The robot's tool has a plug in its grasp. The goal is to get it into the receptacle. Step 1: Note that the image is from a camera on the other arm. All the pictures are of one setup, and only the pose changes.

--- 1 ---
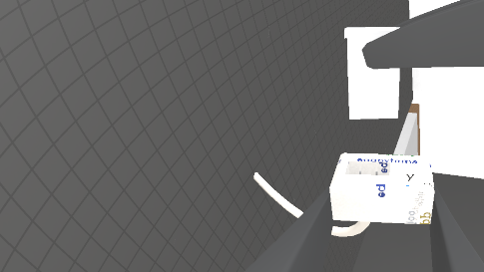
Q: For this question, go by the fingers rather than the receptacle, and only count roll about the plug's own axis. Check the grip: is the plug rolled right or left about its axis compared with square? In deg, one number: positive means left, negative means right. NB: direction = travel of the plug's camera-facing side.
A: -8
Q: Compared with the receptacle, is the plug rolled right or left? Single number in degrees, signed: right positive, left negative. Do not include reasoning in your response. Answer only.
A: 8
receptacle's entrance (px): (368, 168)

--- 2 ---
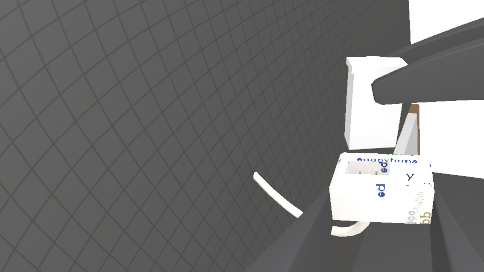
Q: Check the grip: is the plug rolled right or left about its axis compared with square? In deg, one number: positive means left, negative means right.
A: 0
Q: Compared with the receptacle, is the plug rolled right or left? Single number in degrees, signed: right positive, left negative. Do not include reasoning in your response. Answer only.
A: 19
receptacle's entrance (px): (368, 168)

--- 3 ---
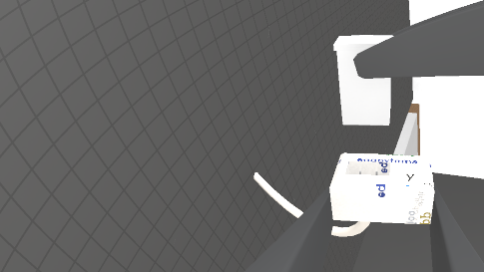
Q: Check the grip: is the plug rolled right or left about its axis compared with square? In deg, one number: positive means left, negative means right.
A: 0
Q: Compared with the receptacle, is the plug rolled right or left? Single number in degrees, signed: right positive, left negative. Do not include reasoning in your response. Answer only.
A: 0
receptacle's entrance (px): (368, 168)

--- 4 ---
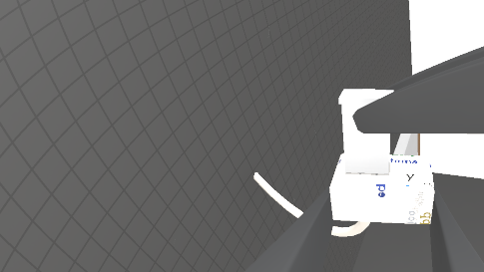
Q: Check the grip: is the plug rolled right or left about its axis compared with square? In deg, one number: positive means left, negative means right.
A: -11
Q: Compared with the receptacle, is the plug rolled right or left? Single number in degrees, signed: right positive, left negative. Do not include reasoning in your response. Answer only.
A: 0
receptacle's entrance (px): (368, 168)

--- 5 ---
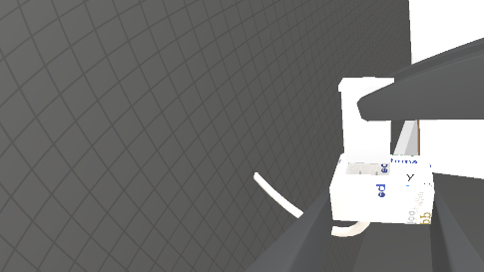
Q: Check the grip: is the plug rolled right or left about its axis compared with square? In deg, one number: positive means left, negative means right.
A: 0
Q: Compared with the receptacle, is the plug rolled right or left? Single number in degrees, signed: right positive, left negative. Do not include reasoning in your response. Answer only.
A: 0
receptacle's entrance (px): (368, 168)

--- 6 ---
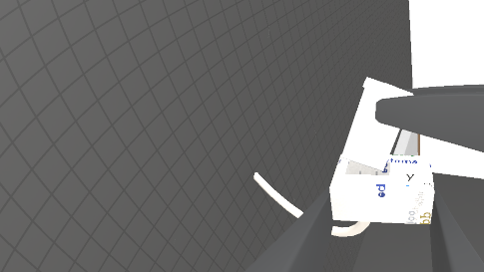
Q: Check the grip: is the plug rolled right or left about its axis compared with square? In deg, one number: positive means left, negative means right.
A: 0
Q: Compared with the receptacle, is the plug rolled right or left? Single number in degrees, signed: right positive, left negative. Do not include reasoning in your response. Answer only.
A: 0
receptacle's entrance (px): (368, 168)
